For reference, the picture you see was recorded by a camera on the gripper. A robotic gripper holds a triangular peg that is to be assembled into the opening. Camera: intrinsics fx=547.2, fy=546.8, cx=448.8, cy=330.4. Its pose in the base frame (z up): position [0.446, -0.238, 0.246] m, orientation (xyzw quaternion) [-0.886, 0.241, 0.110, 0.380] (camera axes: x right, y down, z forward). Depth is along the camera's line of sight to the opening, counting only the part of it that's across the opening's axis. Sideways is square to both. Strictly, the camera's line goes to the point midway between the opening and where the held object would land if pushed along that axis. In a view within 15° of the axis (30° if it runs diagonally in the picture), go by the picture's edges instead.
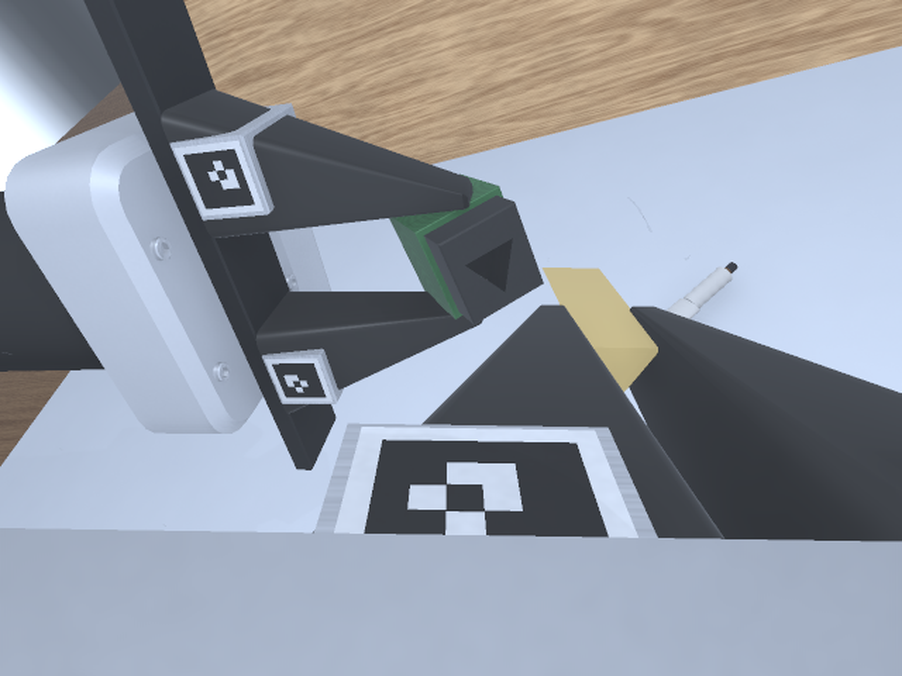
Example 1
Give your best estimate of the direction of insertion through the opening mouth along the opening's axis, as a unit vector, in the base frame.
[-0.13, 0.96, -0.23]
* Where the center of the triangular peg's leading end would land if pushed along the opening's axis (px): (504, 249)
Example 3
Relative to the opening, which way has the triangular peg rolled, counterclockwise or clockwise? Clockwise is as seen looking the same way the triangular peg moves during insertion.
Clockwise
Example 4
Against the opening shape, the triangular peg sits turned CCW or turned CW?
CW
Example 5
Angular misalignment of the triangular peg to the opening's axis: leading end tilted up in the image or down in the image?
Up
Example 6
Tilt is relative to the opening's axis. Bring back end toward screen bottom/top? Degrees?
Toward screen top, 12°
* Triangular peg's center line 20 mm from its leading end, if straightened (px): (644, 323)
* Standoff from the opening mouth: 25 mm
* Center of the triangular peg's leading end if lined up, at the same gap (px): (556, 302)
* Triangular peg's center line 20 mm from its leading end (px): (595, 330)
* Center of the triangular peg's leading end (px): (568, 283)
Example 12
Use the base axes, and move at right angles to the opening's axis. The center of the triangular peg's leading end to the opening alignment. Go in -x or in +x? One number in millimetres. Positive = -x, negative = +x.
4
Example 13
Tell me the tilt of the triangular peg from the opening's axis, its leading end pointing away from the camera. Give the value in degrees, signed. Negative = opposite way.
18
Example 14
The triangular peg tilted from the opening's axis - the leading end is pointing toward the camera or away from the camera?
Away
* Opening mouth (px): (494, 265)
